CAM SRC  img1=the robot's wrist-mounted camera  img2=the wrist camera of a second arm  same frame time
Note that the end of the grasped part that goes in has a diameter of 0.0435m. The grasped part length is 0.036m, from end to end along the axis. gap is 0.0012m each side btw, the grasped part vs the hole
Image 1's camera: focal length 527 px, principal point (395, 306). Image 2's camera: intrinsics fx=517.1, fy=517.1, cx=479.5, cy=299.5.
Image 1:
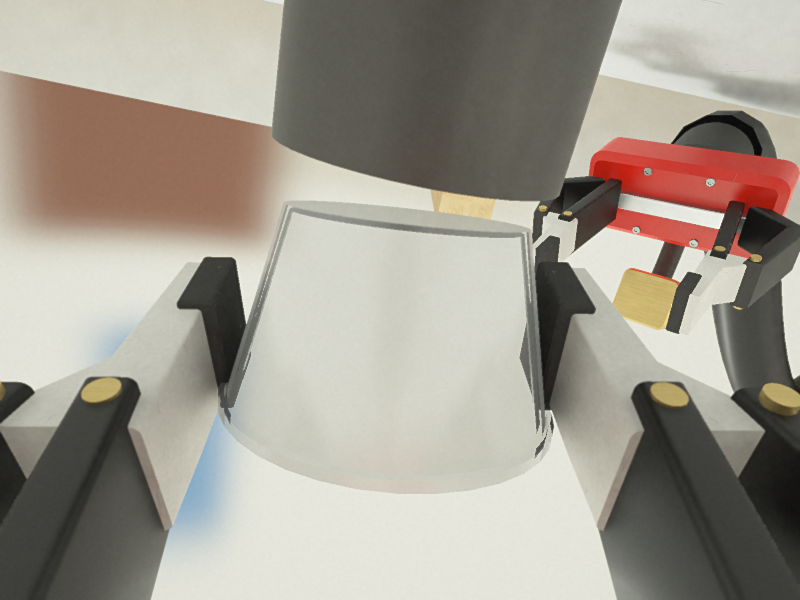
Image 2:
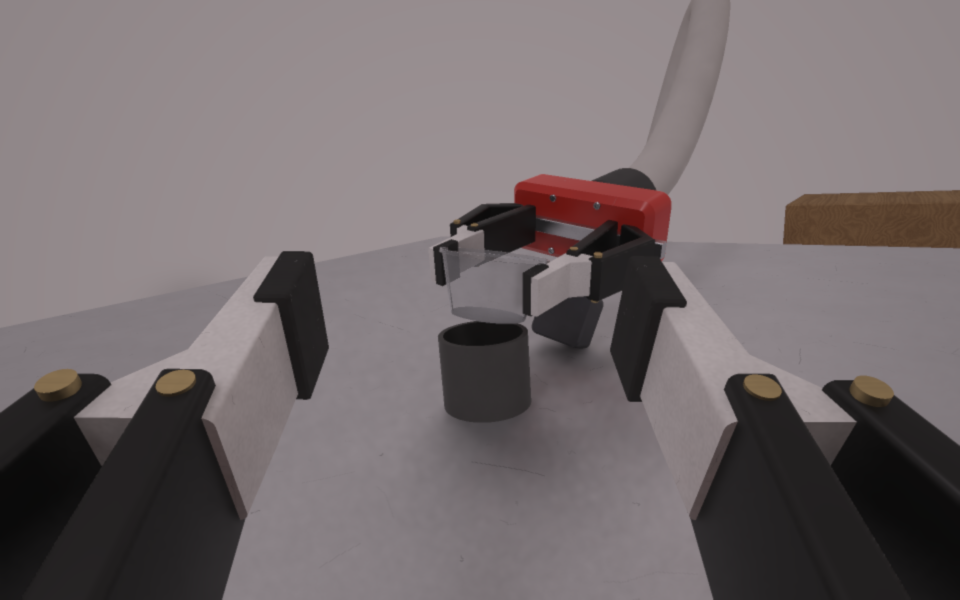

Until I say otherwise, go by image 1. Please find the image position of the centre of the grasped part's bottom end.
(407, 214)
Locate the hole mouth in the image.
(417, 159)
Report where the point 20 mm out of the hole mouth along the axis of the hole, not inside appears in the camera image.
(395, 261)
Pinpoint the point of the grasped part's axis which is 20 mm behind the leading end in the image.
(395, 321)
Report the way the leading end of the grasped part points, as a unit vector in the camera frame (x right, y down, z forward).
[0.11, -0.97, -0.23]
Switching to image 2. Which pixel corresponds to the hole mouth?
(482, 332)
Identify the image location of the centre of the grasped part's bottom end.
(487, 315)
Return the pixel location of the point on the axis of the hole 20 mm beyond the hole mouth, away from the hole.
(480, 299)
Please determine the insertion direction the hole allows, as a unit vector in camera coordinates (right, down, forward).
[0.07, 0.97, 0.24]
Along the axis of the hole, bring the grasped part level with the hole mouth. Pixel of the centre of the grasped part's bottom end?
(488, 330)
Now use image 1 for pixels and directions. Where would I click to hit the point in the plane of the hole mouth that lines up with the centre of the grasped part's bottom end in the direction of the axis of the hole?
(418, 164)
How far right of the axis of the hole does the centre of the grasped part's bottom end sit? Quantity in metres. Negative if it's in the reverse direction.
0.000
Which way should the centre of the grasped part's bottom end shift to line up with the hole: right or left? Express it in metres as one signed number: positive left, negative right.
0.000
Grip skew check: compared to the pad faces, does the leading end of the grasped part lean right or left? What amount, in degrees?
5° right
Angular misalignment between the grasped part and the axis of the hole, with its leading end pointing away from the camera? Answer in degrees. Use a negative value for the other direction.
10
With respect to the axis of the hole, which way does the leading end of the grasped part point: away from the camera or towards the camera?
Away
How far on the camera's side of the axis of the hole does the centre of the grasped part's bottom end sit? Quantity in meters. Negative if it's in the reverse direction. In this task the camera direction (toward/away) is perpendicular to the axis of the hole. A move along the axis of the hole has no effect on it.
0.006
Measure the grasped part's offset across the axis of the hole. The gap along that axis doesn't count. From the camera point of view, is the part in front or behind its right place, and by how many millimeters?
In front, 6 mm
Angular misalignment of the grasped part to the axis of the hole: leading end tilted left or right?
Left
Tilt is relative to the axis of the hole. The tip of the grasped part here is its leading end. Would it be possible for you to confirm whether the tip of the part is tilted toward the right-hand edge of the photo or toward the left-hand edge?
It is tilted toward the left-hand edge.
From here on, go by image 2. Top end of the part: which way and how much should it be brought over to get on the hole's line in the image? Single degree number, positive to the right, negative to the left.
-10°
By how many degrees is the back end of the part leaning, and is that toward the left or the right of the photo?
10°, toward the right.
